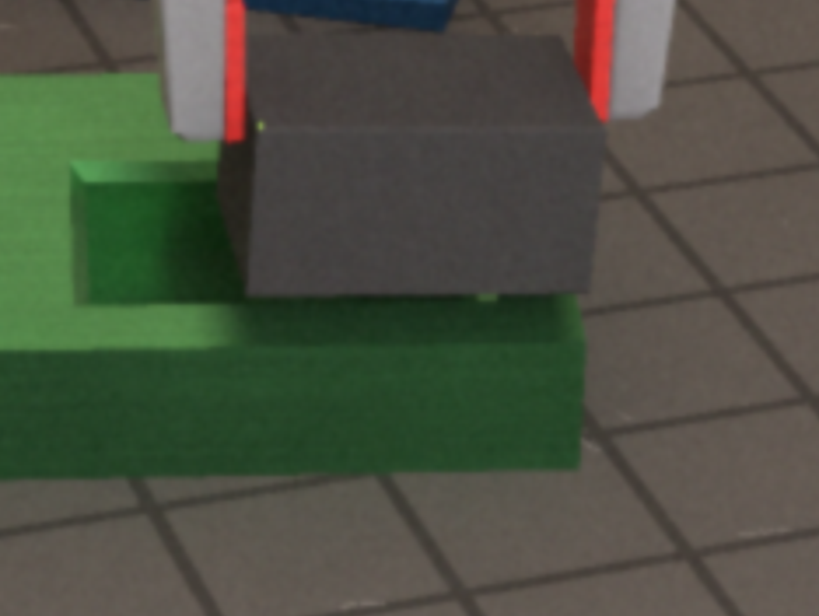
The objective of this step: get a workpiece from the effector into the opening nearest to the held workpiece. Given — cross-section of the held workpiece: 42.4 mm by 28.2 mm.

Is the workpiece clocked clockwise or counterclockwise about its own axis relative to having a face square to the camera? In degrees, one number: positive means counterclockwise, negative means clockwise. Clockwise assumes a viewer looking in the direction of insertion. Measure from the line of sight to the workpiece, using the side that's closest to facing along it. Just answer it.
11.7
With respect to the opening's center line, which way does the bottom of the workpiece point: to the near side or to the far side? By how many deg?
near side, 2.7°
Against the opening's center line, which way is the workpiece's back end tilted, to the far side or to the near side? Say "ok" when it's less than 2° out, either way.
far side
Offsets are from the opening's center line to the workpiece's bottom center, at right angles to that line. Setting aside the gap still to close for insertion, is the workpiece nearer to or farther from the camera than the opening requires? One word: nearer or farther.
nearer
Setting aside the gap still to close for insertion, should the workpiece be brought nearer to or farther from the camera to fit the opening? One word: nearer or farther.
farther
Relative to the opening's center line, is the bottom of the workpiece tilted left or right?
left
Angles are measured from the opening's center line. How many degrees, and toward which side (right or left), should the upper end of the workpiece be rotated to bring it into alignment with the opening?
2.8° to the left
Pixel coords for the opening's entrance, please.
[278, 229]
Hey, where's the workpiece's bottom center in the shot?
[400, 244]
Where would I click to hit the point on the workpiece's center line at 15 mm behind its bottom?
[409, 134]
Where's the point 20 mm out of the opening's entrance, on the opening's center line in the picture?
[279, 86]
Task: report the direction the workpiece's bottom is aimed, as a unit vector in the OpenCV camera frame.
[-0.09, 0.86, 0.51]
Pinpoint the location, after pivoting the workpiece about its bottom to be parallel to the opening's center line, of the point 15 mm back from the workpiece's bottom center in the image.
[403, 136]
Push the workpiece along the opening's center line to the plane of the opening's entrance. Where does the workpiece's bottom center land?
[399, 272]
